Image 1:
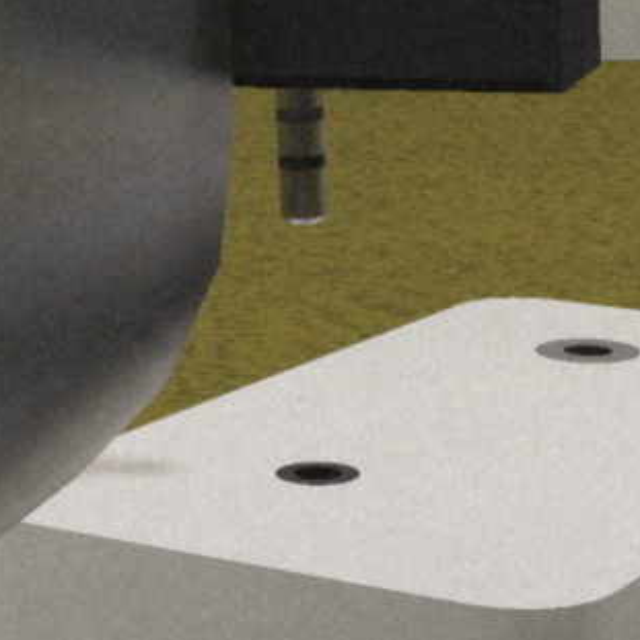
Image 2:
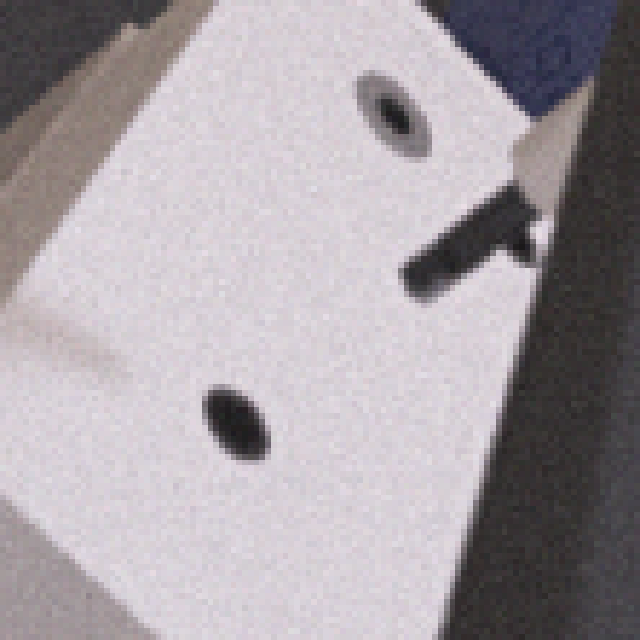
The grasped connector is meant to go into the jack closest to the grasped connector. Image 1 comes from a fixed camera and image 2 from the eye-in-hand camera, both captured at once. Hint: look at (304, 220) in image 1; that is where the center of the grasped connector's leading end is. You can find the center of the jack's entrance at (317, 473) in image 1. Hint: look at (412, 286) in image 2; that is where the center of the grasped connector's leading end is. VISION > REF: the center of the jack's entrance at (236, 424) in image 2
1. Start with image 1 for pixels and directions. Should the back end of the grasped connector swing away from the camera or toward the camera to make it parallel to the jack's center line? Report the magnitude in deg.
away, 3°
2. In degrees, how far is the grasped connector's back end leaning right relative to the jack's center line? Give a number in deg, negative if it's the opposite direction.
-3
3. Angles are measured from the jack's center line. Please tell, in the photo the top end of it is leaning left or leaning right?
left
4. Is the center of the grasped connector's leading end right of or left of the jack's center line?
left
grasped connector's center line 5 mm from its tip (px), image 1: (301, 154)
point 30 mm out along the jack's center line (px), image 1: (322, 77)
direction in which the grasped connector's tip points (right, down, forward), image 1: [0.04, 0.99, 0.14]
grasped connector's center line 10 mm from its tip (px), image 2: (510, 211)
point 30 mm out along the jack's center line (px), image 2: (530, 199)
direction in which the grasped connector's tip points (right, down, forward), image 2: [-0.73, 0.57, 0.38]
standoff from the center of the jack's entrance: 19 mm
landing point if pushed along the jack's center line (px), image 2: (225, 430)
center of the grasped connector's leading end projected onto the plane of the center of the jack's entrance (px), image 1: (301, 476)
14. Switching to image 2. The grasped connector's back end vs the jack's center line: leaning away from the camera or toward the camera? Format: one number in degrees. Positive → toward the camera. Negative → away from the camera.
4
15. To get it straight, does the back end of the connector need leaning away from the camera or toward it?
Away from the camera
